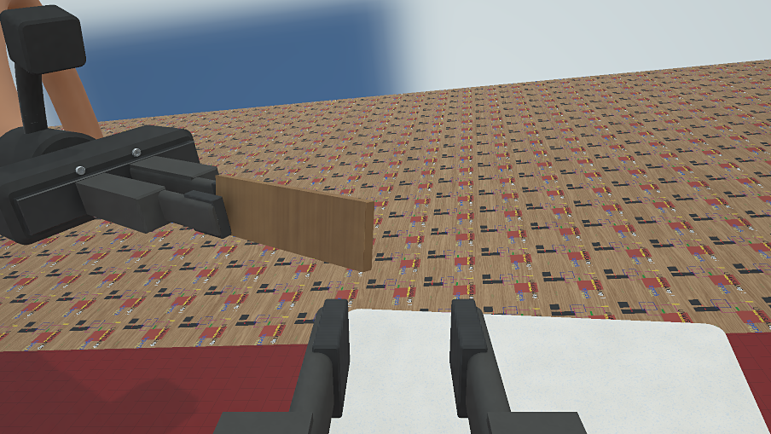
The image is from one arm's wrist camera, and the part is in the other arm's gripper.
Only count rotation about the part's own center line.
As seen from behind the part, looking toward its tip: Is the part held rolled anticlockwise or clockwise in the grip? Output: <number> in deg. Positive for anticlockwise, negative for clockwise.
+16
